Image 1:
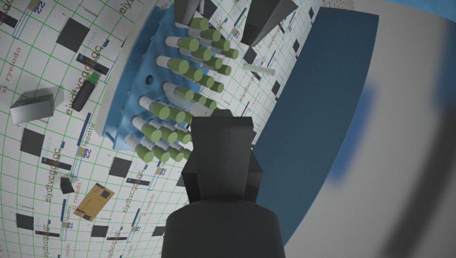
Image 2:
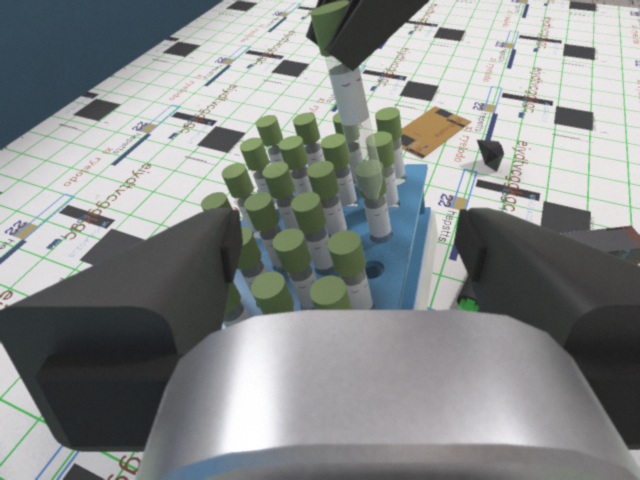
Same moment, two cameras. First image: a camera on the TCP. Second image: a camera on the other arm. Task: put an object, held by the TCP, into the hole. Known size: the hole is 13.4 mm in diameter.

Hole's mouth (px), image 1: (149, 80)
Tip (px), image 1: (166, 91)
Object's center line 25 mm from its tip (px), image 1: (182, 100)
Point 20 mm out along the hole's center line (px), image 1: (159, 83)
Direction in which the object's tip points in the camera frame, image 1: [-0.79, -0.46, 0.40]
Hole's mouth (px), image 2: (372, 269)
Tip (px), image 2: (374, 200)
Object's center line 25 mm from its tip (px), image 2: (363, 155)
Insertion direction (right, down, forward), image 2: [0.22, 0.71, 0.67]
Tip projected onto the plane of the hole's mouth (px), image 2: (385, 263)
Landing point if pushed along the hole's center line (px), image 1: (144, 81)
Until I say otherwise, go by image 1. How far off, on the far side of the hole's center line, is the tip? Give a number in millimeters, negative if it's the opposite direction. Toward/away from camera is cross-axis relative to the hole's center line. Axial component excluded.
-7
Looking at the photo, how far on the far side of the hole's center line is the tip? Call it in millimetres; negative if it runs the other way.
-7
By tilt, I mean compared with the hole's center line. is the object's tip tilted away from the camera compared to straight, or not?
no
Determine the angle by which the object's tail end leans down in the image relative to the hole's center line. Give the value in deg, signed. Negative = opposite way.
4
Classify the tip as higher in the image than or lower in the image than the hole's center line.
Lower
